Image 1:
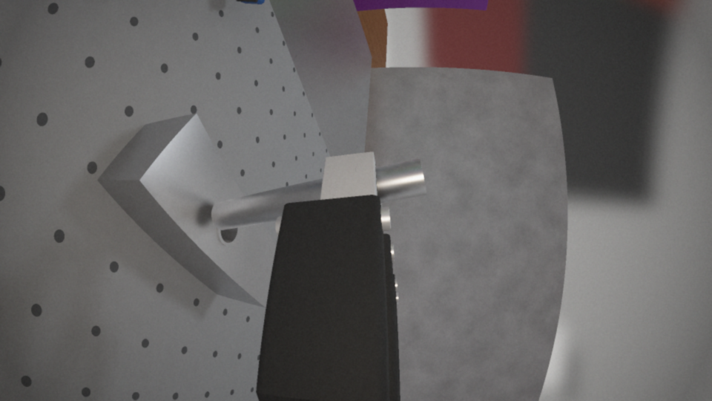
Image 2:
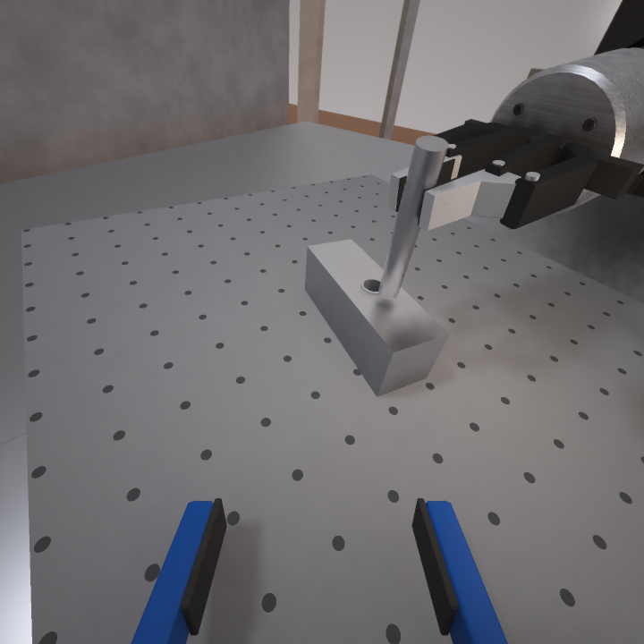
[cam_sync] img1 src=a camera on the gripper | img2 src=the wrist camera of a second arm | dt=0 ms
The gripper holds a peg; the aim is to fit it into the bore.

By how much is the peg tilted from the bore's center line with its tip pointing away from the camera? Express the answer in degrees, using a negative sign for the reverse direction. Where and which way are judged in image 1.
3
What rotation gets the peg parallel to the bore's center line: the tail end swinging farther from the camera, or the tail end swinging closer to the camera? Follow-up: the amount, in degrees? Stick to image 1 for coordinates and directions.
3 deg farther
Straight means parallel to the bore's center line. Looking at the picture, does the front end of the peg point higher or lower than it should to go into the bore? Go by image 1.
lower
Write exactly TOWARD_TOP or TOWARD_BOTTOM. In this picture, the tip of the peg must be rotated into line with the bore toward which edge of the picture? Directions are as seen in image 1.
TOWARD_TOP
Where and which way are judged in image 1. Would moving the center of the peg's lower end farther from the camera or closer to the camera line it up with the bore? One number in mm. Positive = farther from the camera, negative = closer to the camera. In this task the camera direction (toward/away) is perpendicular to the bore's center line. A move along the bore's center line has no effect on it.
11.3
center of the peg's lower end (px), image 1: (221, 216)
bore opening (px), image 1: (229, 229)
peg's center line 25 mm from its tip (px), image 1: (268, 206)
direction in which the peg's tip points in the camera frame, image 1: [-0.95, 0.17, 0.26]
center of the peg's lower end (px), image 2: (388, 291)
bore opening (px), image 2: (373, 285)
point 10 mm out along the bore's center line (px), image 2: (377, 271)
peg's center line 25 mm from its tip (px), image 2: (397, 260)
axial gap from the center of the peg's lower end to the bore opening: 3.7 mm
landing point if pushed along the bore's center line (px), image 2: (387, 296)
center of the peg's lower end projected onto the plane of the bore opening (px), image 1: (214, 215)
